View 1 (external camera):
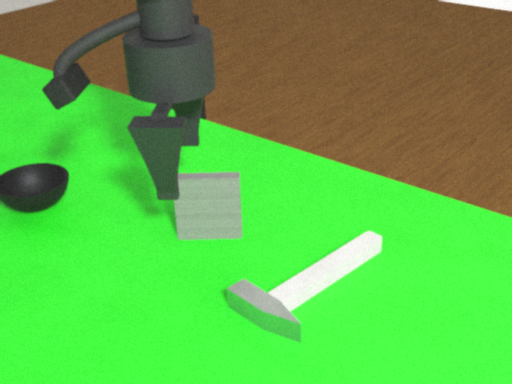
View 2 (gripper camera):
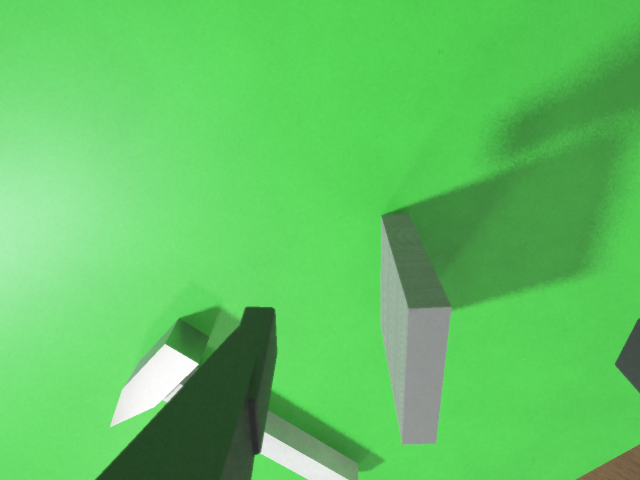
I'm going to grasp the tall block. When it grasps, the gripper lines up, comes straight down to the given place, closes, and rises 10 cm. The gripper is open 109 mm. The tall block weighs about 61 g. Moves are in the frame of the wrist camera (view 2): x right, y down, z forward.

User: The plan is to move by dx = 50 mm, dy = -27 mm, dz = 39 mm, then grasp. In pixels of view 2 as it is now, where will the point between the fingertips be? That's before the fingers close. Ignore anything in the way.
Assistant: [537, 248]

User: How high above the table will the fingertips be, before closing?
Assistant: 30 mm

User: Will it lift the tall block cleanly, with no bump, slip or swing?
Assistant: No.

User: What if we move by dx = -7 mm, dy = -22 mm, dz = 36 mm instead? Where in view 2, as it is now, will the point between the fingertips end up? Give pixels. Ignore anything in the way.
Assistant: [403, 259]

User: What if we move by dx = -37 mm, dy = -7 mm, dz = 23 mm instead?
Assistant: [330, 303]
